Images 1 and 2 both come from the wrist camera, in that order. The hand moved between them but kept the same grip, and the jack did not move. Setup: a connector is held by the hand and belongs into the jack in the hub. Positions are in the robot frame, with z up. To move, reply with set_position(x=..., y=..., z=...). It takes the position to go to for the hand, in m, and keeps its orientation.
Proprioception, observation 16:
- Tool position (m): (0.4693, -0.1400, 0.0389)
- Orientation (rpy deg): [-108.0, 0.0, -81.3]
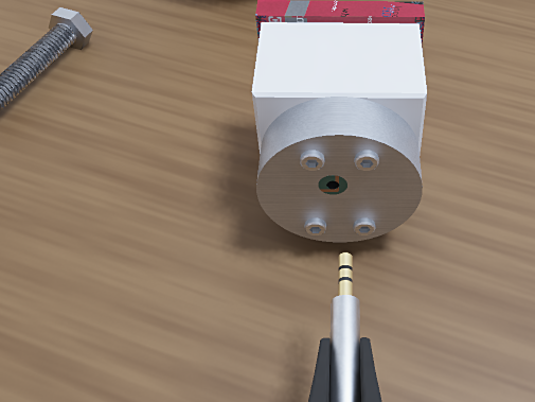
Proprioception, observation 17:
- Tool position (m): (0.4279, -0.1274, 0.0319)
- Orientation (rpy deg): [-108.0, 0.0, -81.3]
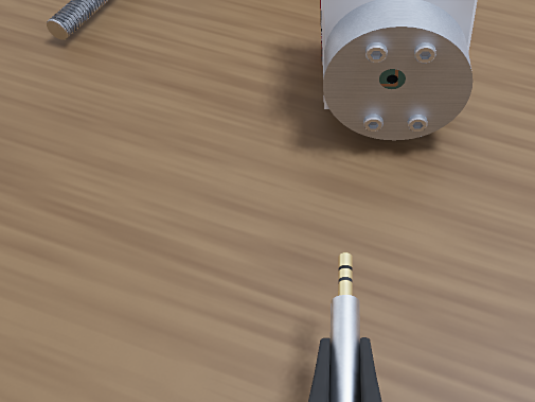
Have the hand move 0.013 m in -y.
set_position(x=0.4279, y=-0.1404, z=0.0319)
